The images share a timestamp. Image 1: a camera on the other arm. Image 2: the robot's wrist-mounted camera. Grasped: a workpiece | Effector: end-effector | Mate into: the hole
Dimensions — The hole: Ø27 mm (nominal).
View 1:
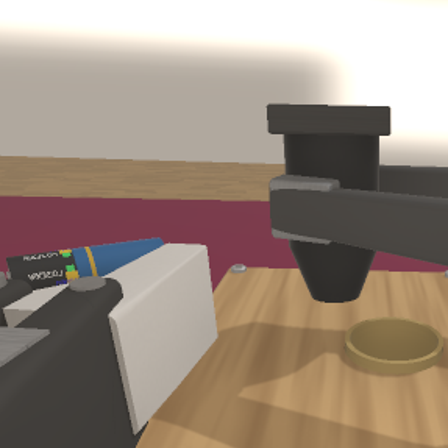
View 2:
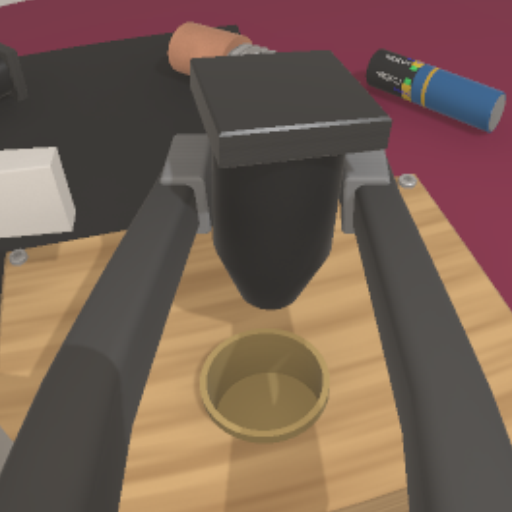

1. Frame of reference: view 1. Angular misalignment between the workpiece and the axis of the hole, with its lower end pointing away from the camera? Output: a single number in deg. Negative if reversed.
-6

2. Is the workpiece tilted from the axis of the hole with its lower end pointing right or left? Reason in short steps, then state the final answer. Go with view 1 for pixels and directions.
Lower end at [335, 295]
50 mm back along its center line: [331, 120]
If it were straight, that would be at [336, 121]
The difference has a component of 5.7 px left
At about 3.75 px/mm, that's 5.7 / 3.75 = 1.5 mm
Its top leans asin(1.5 / 50) = 2° that way, so its lower end points right
Answer: Right

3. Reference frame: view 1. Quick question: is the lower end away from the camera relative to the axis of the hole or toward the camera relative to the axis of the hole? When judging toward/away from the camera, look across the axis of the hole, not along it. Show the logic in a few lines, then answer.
View 1: lower end at [335, 295], hole at [394, 338]
View 2: lower end at [269, 287], hole at [264, 379]
Let g be the gap along the axis, d the offset away from view 1's camera, and s the offset to the right in view 1
s ≈ -18.2 mm
In view 1 it looks 12.0 mm out along the axis: 0.88 g + 0.47 d + 0.03 s = 12.0
In view 2 it looks 3.4 mm across the axis (right is positive): 0.99 d + 0.14 s = 3.4
Solving: g = 11.0 mm, d = 6.0 mm
Answer: Away
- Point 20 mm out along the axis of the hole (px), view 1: [397, 276]
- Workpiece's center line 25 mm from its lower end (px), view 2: [274, 205]
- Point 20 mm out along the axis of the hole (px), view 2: [259, 329]
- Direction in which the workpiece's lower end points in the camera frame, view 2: [-0.09, 0.82, 0.56]
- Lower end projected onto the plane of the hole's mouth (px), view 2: [271, 315]
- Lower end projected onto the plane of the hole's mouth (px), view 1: [335, 327]

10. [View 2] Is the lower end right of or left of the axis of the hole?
Right

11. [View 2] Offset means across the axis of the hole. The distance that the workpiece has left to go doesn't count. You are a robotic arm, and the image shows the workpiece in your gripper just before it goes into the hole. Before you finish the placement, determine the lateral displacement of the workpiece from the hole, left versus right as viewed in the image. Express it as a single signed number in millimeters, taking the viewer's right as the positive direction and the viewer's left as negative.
+3.0 mm
